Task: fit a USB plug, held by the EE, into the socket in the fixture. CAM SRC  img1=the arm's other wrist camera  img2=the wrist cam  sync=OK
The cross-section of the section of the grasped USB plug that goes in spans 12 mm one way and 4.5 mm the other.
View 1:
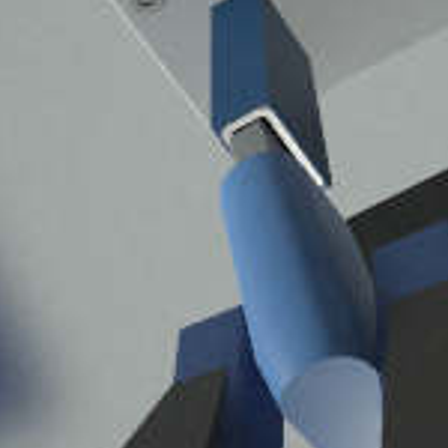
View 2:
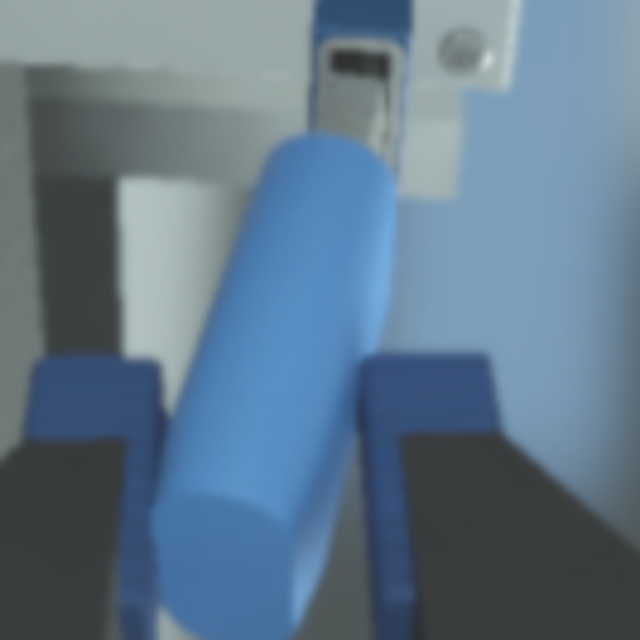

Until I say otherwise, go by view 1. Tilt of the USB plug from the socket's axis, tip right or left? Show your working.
Tip at [270, 163]
30 mm back along its center line: [320, 319]
If it were straight, that would be at [287, 340]
The difference has a component of 35.1 px right
At about 10.39 px/mm, that's 35.1 / 10.39 = 3.4 mm
Its back end leans asin(3.4 / 30) = 7° that way, so its tip points left
Answer: Left
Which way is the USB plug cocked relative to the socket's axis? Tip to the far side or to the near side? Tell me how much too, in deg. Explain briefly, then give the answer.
If it were straight, the USB plug would be seen about 35° from end-on
It's seen about 31° from end-on
Its back end leans 35 - 31 = 4° to the near side, so its tip points to the far side
Answer: Far side, 4°
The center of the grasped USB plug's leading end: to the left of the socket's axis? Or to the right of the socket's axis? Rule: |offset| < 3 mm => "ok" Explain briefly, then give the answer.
Tip at [270, 163], socket at [273, 159]
Gap along the axis ≈ 1.9 mm
Pushed straight in, it lands at [269, 154]
Its miss has a component of 3.4 px left
Scale that way ≈ 8.15 px/mm
Offset = 3.4 / 8.15 = 0.4 mm
Answer: ok
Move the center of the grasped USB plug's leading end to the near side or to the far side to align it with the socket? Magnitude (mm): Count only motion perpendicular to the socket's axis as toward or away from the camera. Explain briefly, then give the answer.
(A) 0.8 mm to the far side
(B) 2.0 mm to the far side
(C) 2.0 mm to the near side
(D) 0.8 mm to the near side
View 1: tip at [270, 163], socket at [273, 159]
View 2: tip at [356, 135], socket at [357, 112]
Let g be the gap along the axis, d the offset away from view 1's camera, and s the offset to the right in view 1
s ≈ -0.4 mm
In view 1 it looks 0.4 mm out along the axis: 0.57 g + 0.82 d = 0.4
In view 2 it looks 1.8 mm out along the axis: 0.58 g - 0.73 d - 0.35 s = 1.8
Solving: g = 1.9 mm, d = -0.8 mm
Answer: A
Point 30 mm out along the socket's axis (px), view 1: [290, 332]
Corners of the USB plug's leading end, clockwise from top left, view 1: [227, 138], [259, 118], [311, 187], [280, 206]
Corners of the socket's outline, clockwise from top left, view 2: [330, 47], [392, 51], [383, 174], [325, 170]
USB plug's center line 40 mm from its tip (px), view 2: [239, 526]
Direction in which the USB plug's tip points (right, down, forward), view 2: [0.23, -0.66, 0.71]
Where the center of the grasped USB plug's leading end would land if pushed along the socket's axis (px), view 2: [357, 121]
